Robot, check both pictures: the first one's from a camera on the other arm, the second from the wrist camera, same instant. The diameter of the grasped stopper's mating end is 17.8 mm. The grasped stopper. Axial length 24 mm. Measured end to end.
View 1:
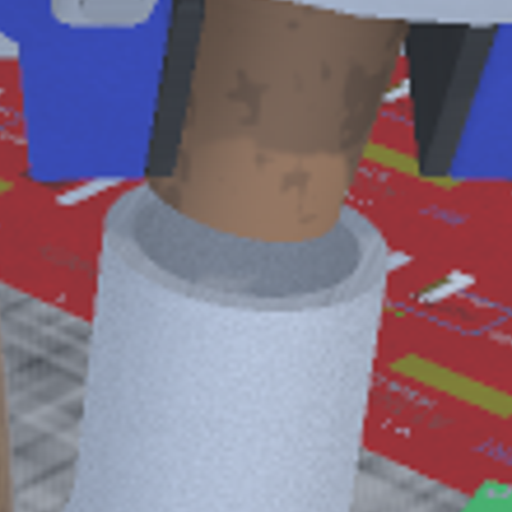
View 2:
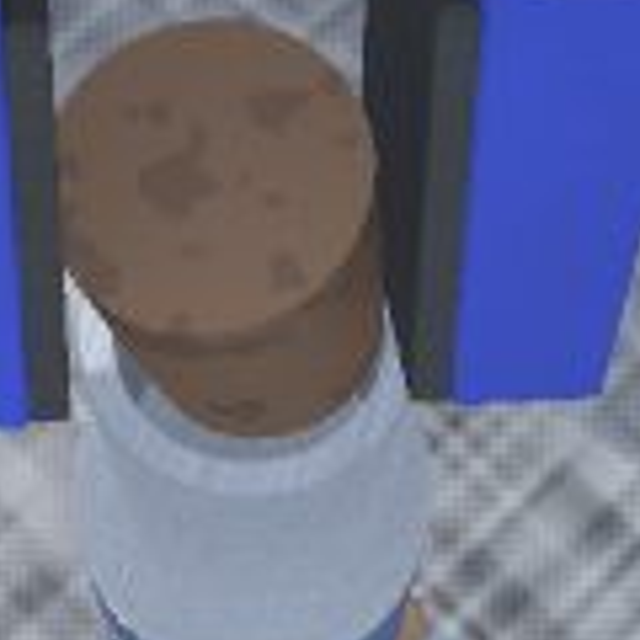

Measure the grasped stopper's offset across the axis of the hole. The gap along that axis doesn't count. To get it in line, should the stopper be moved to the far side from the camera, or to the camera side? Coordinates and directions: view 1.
To the camera side, 0.7 mm.
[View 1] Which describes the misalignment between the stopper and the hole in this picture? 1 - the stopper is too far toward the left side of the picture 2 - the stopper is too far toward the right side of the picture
1
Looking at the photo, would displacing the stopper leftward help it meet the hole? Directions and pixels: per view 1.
No
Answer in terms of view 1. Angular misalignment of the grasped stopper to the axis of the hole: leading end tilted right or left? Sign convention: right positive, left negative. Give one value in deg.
-7.4
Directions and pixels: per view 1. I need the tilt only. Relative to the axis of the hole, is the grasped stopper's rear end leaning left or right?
right
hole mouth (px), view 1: (246, 239)
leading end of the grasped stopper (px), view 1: (240, 191)
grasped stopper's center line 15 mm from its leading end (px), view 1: (287, 26)
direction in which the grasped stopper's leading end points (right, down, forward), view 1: [-0.21, 0.89, 0.41]
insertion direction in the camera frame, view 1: [-0.08, 0.90, 0.43]
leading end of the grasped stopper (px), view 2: (262, 321)
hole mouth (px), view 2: (248, 331)
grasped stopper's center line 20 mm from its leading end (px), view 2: (216, 202)
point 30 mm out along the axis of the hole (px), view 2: (245, 138)
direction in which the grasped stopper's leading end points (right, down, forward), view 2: [0.15, 0.25, 0.96]
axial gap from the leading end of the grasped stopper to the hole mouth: 3.9 mm
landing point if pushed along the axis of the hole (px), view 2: (262, 342)
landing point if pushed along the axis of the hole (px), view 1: (235, 233)
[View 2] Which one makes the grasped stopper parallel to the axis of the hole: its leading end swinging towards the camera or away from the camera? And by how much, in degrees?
towards, 0.7°
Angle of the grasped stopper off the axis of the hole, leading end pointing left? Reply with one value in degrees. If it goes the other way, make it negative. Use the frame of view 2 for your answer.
-7.5
